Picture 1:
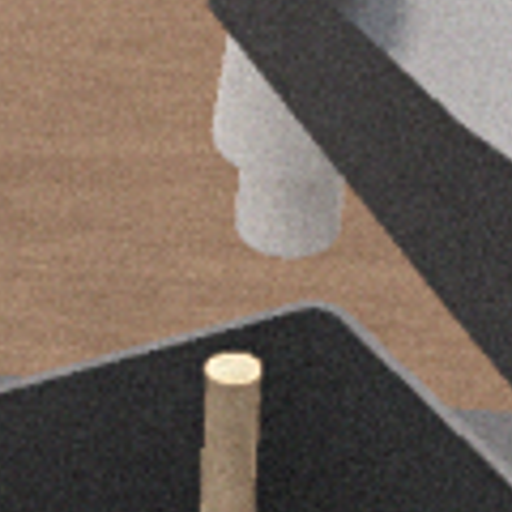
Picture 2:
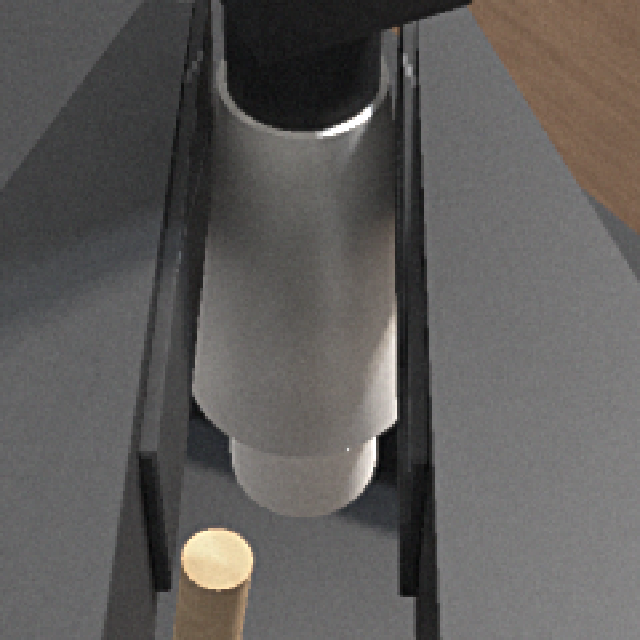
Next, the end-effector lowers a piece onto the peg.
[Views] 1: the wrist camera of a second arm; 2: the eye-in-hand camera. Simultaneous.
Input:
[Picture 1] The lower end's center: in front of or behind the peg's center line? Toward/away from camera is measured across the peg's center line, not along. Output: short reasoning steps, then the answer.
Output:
Picture 1: lower end at (288, 226), peg at (233, 368)
Picture 2: lower end at (303, 455), peg at (217, 558)
Let g be the gap along the axis, d the offset away from picture 1's camera, and s the offset to the right in picture 1
s ≈ 5.0 mm
In picture 1 it looks 15.3 mm out along the axis: 0.83 g + 0.56 d - 0.01 s = 15.3
In picture 2 it looks 5.5 mm across the axis (right is positive): 0.71 d + 0.7 s = 5.5
Solving: g = 16.6 mm, d = 2.8 mm
So: Behind
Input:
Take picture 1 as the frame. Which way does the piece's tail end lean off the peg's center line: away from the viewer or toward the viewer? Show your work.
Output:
If it were straight, the piece would be seen about 59° from end-on
It's seen about 51° from end-on
Its tail end leans 59 - 51 = 8° toward the viewer, so its lower end points away from the viewer
So: Toward
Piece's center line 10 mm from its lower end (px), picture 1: (293, 150)
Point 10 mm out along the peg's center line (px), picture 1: (237, 291)
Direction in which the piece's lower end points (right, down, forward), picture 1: [0.04, 0.67, 0.74]
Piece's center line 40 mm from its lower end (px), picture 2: (303, 77)
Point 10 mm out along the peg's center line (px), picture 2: (227, 483)
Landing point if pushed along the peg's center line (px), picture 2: (280, 584)
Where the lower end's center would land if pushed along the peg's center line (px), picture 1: (280, 357)
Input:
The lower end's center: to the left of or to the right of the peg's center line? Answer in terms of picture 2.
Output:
Right
